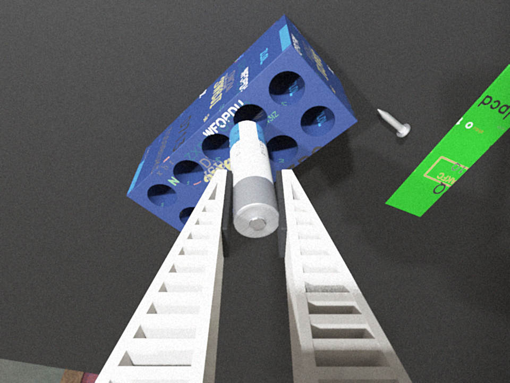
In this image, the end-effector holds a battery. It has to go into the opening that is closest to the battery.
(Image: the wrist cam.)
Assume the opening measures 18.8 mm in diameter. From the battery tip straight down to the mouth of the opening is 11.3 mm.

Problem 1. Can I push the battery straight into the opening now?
No. Swing the battery's rear end 4° to the left, pivoting on its tip. Shift the battery 2 mm to the right and 4 mm nearer to the camera. Then push it straight in.

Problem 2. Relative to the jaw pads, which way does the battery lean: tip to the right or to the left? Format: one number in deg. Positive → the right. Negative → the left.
-4
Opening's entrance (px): (250, 119)
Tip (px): (246, 136)
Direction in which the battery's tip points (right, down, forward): [-0.08, -0.63, 0.78]
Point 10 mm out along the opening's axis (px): (250, 129)
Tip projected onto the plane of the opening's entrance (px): (247, 125)
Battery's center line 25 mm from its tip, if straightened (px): (245, 163)
